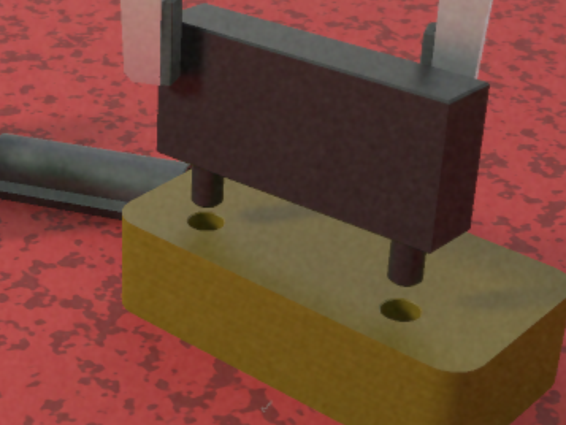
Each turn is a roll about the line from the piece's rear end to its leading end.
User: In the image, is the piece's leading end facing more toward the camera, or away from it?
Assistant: away
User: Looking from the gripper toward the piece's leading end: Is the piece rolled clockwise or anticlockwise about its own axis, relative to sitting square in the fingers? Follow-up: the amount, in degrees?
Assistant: clockwise, 23°
